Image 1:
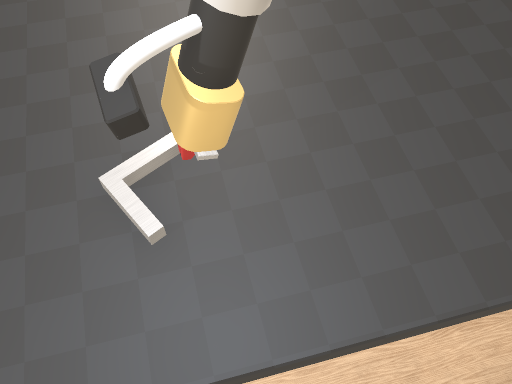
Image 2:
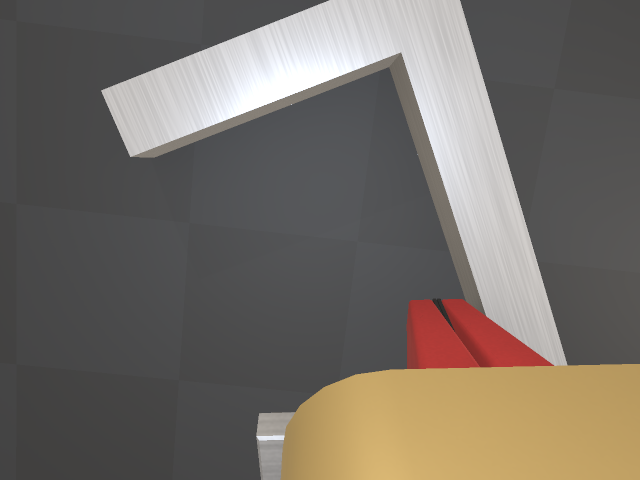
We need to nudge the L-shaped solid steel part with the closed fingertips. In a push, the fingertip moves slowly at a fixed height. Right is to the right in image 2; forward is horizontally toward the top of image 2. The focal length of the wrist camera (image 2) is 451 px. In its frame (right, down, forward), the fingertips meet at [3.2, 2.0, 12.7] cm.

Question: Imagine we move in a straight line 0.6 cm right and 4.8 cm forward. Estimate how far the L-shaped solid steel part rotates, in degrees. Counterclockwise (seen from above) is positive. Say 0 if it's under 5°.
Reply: 20
